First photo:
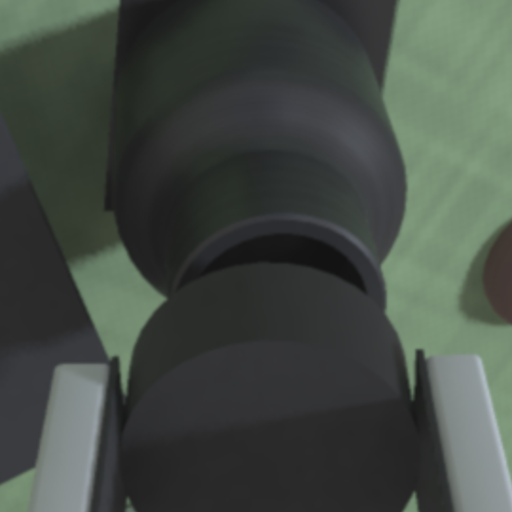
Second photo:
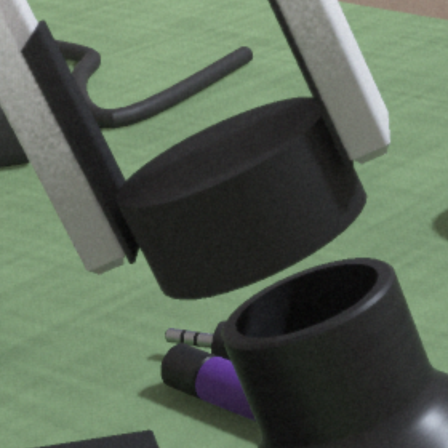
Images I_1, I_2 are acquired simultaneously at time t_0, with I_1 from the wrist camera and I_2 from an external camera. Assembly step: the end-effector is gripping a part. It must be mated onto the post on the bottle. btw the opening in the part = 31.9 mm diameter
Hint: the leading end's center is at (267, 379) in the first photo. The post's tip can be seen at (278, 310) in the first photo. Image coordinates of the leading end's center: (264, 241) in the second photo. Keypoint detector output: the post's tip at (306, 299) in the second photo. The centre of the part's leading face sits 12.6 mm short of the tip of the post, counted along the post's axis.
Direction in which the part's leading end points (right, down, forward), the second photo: [0.39, 0.87, 0.31]
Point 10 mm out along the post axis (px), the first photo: (285, 353)
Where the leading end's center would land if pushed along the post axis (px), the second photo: (291, 309)
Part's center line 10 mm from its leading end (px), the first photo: (269, 427)
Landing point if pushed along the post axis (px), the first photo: (260, 323)
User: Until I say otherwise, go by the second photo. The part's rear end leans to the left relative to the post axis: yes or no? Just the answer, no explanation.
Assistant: Yes
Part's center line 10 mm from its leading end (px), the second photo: (238, 188)
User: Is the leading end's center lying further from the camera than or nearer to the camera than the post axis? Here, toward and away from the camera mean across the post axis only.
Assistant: Nearer
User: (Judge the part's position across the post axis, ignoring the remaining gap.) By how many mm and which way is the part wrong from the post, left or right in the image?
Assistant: 2.8 mm left
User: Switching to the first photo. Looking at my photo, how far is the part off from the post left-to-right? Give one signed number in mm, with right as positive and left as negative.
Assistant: -2.7 mm
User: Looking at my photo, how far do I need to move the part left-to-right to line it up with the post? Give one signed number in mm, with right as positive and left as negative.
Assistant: +2.7 mm
